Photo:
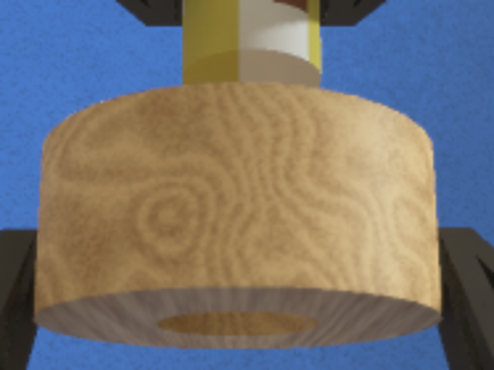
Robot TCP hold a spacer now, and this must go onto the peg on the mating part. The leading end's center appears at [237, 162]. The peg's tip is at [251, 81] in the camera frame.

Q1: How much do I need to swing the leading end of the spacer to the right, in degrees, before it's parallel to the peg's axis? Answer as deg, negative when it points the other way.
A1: 0

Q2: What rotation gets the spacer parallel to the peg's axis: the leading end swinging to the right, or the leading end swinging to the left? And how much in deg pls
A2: 0 deg

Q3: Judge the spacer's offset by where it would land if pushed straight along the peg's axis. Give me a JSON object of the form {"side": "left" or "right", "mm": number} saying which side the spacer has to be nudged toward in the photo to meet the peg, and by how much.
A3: {"side": "right", "mm": 2}

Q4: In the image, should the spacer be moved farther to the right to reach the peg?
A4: Yes

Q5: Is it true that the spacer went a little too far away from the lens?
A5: Yes

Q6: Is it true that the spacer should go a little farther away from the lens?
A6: No
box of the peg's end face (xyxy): [181, 49, 321, 108]
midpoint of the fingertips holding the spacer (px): [237, 250]
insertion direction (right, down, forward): [0.00, -0.98, 0.22]
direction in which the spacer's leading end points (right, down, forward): [0.00, -0.98, 0.22]
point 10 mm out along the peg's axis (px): [251, 154]
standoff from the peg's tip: 11 mm
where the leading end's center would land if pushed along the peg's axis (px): [237, 86]
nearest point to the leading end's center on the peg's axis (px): [252, 158]
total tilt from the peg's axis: 0 deg
